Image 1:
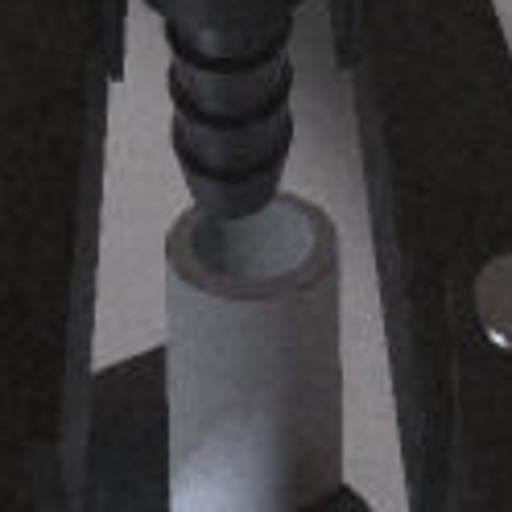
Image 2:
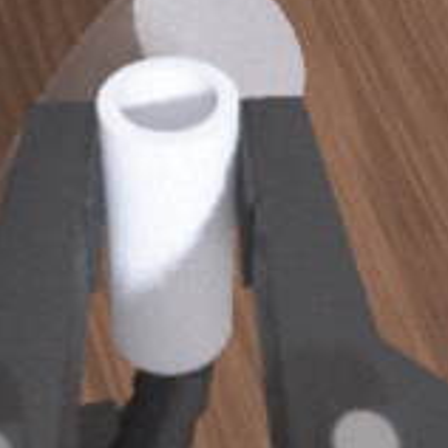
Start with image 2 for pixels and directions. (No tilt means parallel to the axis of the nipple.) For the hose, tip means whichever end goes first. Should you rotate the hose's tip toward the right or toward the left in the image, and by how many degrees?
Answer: Toward the left, 14°
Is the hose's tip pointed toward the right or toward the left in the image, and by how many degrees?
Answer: Toward the right, 14°
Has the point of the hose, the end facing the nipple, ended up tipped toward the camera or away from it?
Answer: Away from it
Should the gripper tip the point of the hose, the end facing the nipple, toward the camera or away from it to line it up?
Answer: Toward the camera
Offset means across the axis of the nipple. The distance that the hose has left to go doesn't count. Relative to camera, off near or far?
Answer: Near
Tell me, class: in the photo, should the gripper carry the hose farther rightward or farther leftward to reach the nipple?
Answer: It should carry it farther rightward.
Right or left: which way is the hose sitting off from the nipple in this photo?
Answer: left
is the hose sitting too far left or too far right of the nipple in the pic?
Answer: too far left
